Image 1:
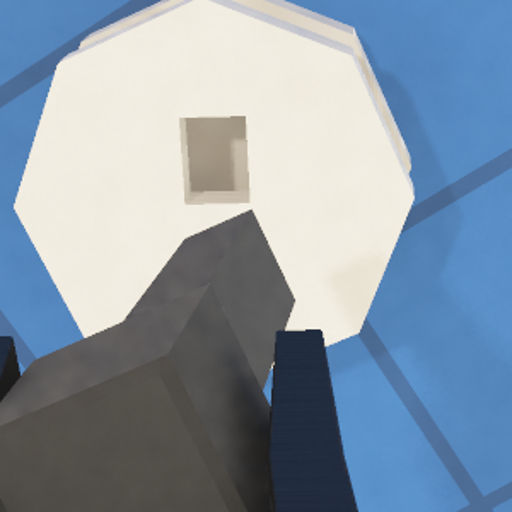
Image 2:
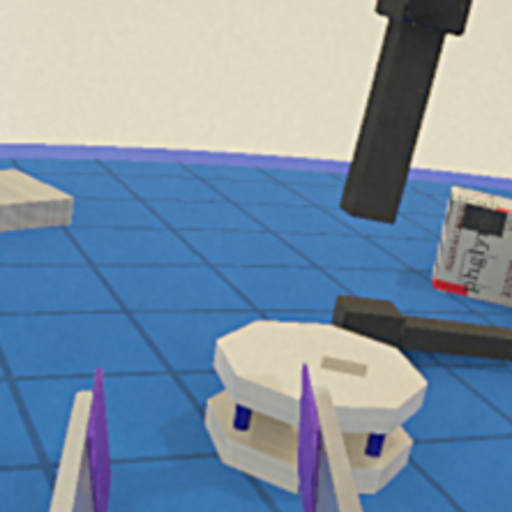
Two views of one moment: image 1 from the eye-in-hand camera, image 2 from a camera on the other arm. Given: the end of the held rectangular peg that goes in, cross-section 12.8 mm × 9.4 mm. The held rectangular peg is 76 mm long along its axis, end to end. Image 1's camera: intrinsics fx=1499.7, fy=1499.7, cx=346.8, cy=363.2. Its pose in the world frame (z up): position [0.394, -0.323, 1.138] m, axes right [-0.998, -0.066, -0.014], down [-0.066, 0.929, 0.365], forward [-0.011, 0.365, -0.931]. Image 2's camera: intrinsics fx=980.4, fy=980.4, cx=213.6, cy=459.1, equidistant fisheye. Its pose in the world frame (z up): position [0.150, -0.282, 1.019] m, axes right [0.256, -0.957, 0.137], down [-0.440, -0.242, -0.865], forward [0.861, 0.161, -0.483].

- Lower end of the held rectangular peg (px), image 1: [240, 269]
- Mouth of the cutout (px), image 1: [215, 160]
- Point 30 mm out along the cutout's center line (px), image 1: [193, 213]
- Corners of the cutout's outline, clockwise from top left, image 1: [178, 117], [245, 116], [250, 203], [184, 204]
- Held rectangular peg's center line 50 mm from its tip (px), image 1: [172, 396]
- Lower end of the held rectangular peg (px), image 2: [366, 216]
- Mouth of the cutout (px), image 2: [344, 366]
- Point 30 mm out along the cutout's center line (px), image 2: [364, 269]
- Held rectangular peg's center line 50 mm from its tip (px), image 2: [414, 35]
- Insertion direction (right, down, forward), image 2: [-0.14, 0.86, 0.48]
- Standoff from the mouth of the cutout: 47.0 mm
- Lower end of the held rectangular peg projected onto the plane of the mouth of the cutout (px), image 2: [334, 374]
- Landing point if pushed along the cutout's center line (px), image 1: [265, 176]

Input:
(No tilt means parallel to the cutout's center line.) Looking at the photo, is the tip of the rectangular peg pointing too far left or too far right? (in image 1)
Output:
It's pointing too far right.

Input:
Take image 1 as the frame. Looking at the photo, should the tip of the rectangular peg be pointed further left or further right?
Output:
It should be pointed further left.

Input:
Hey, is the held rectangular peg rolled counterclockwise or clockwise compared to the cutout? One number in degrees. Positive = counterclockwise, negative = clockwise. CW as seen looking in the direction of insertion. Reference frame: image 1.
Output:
23

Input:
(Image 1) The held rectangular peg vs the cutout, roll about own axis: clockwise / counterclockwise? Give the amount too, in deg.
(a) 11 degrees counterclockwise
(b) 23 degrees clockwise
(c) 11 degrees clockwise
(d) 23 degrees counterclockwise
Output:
d

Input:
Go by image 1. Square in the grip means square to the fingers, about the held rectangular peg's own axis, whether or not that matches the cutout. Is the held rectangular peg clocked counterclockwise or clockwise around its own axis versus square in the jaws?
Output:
Counterclockwise

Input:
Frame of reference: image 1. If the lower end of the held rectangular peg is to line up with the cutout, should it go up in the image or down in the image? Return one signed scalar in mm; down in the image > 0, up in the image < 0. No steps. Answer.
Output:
-2.4

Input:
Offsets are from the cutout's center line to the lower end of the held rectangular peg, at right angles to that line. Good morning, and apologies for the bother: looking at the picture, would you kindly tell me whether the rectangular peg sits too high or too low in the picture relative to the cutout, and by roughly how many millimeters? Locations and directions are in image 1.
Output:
Too low, by 2.4 mm

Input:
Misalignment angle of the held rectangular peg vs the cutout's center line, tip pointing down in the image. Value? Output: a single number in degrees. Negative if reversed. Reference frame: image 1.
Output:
4

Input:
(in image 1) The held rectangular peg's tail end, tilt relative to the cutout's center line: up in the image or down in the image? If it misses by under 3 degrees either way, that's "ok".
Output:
Up

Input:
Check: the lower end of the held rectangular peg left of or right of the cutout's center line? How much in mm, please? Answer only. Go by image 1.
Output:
Right, 7.7 mm

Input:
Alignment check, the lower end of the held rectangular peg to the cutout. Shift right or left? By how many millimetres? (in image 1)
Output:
Left, 7.7 mm
